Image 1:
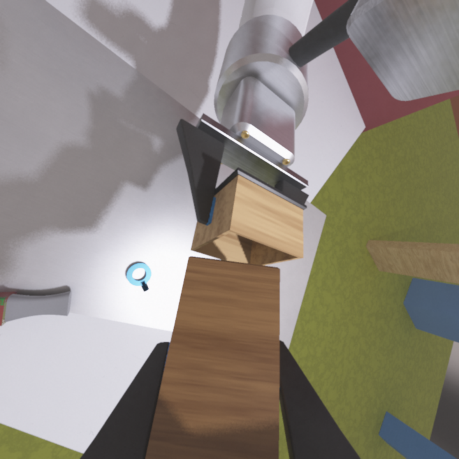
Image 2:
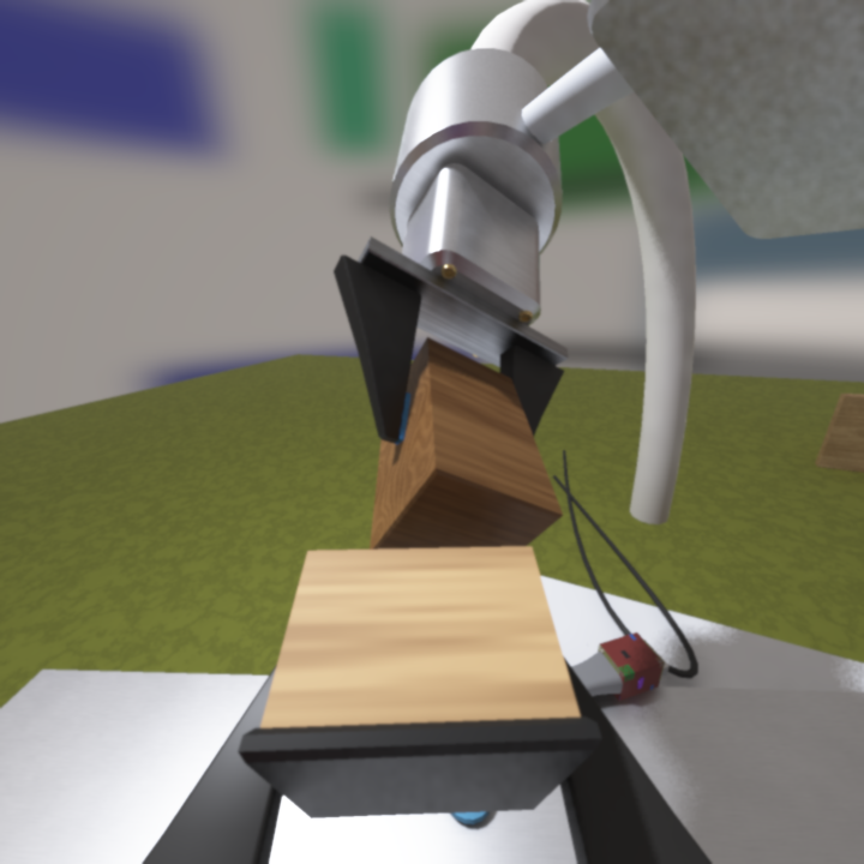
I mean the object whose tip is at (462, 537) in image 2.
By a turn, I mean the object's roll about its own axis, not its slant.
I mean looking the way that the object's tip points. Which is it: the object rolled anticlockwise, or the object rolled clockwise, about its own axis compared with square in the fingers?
clockwise

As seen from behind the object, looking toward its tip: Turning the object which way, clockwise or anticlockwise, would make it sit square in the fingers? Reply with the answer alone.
anticlockwise
